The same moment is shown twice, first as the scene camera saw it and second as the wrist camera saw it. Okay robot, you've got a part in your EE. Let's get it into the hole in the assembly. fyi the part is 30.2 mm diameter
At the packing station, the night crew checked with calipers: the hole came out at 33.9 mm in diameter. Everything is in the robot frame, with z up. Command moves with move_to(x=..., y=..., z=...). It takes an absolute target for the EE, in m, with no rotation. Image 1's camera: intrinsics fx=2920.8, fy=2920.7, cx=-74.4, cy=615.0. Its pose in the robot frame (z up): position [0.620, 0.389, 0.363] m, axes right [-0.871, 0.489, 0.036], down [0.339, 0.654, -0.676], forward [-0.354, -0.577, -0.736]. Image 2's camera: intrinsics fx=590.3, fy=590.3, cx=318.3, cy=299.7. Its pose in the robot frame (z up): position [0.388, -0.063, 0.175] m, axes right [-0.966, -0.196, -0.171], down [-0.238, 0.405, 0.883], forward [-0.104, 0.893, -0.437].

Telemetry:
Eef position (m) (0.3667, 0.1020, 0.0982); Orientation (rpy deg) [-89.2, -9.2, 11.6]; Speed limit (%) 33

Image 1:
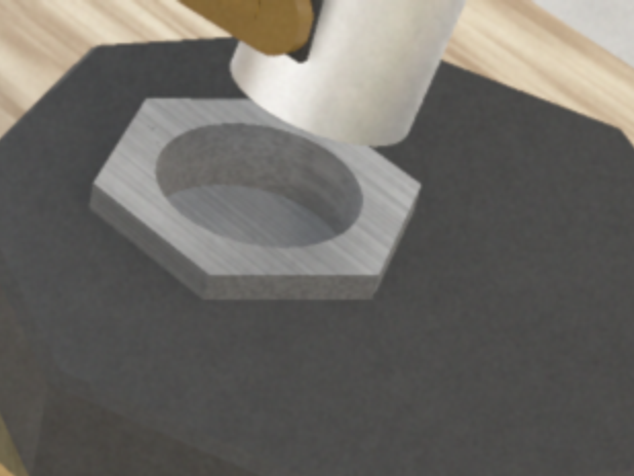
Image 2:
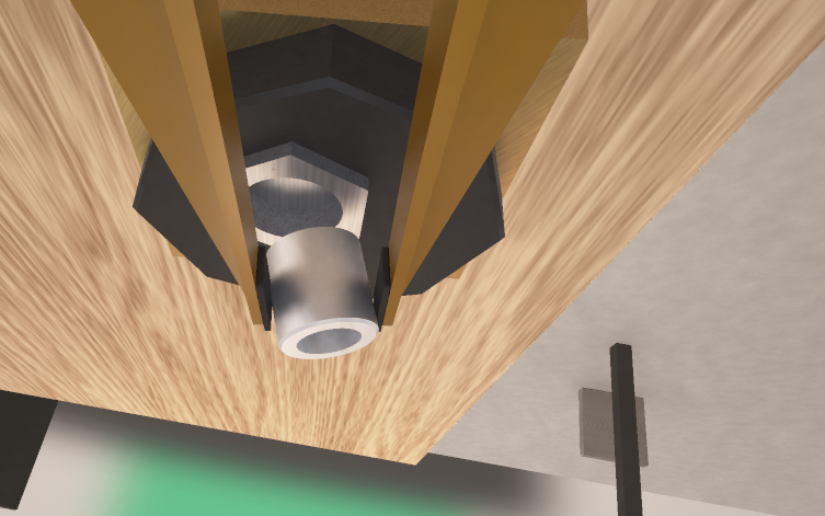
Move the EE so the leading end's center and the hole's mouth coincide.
move_to(x=0.3767, y=0.1025, z=0.0845)
